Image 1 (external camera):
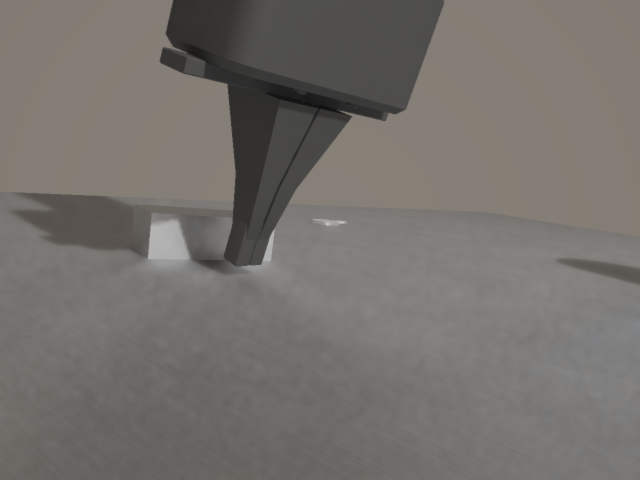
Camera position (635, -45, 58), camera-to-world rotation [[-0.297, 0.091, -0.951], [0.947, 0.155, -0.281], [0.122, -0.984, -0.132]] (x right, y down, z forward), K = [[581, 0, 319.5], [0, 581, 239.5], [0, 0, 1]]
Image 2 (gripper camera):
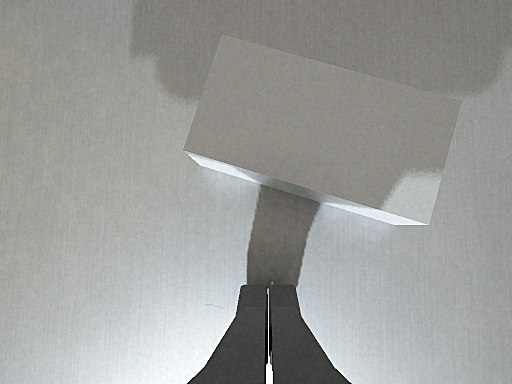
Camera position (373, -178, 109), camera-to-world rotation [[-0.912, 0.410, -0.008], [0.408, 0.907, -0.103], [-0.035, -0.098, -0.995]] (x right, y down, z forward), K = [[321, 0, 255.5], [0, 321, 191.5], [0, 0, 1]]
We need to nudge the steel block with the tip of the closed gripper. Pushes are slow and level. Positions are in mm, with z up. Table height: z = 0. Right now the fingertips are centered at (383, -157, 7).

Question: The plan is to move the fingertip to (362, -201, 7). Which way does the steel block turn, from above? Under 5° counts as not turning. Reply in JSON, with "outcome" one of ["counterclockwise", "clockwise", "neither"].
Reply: {"outcome": "clockwise"}
